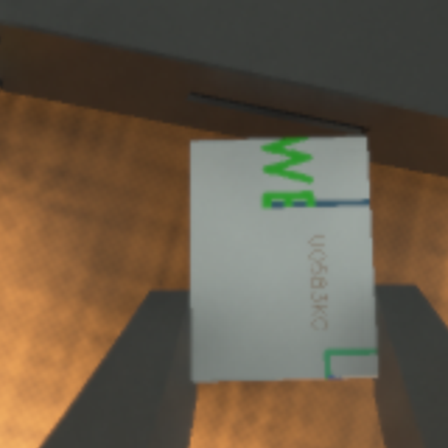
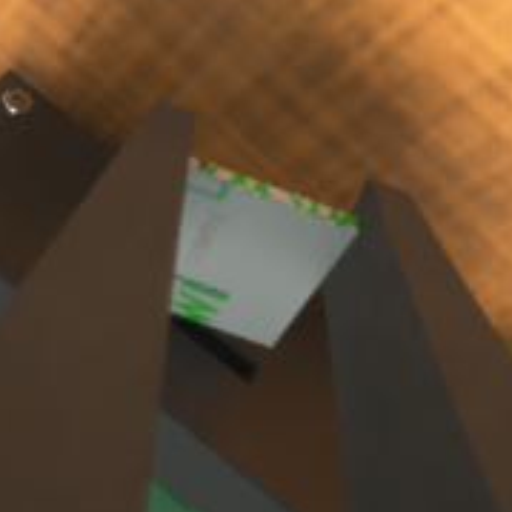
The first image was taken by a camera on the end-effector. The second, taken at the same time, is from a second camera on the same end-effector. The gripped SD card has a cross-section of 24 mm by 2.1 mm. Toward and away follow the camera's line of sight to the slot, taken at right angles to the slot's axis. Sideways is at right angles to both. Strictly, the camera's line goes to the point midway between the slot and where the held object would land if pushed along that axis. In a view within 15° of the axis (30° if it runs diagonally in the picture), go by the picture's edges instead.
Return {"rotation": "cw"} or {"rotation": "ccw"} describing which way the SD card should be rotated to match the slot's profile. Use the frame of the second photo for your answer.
{"rotation": "cw"}

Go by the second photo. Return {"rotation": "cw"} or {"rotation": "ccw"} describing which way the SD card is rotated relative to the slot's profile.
{"rotation": "ccw"}

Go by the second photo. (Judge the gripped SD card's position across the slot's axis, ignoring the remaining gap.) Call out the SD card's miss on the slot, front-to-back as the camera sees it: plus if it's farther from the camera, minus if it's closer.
-0.9 mm

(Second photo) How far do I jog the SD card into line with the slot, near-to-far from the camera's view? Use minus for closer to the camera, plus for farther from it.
+0.9 mm

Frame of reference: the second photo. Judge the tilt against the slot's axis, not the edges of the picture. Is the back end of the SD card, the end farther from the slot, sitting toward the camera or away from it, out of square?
Toward the camera

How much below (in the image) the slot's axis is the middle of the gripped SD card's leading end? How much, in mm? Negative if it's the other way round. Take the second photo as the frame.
0.1
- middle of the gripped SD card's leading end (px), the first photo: (278, 139)
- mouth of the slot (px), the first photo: (279, 114)
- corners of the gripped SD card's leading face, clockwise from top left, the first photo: (189, 140), (366, 135), (365, 139), (191, 144)
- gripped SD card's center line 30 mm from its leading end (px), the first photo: (284, 364)
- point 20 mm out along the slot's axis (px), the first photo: (260, 256)
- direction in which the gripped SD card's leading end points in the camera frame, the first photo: [-0.02, -0.98, 0.20]
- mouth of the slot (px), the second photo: (188, 321)
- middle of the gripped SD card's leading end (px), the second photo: (196, 315)
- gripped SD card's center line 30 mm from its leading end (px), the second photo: (265, 200)
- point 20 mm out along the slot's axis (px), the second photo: (249, 263)
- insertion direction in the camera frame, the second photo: [-0.45, 0.61, 0.65]
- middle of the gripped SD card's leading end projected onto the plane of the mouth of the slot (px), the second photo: (185, 325)
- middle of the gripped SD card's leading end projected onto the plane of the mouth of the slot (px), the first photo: (281, 112)
